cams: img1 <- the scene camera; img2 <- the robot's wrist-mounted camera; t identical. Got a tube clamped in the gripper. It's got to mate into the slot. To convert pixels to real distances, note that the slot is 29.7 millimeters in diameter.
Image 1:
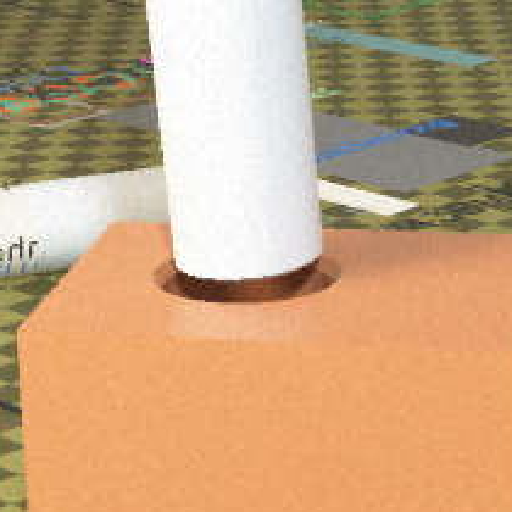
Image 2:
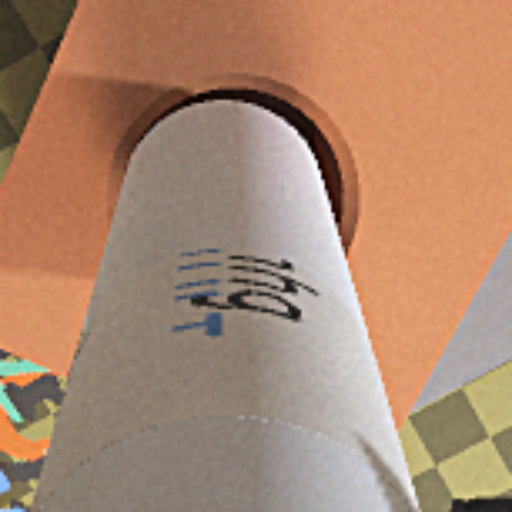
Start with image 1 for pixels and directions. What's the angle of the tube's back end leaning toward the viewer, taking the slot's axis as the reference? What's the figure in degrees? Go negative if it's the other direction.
1
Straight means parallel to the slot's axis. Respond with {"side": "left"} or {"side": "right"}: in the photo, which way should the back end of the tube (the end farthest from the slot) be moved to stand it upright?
{"side": "right"}
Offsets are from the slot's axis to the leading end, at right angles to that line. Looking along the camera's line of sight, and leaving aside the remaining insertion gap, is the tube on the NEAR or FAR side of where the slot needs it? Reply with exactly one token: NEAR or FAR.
FAR
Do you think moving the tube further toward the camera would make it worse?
No
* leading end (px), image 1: (249, 259)
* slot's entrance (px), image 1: (246, 273)
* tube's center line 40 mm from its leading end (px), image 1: (227, 34)
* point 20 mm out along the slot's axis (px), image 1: (244, 162)
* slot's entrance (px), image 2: (233, 203)
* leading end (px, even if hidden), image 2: (222, 199)
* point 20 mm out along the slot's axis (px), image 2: (234, 233)
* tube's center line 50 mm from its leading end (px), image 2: (223, 327)
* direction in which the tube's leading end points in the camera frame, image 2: [0.00, -0.40, 0.92]
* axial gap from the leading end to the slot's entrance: 2.1 mm
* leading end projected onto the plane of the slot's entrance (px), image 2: (222, 196)
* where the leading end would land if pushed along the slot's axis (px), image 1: (249, 270)
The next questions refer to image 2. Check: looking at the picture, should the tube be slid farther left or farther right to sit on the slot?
Farther right
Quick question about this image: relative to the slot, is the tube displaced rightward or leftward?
It's displaced leftward.
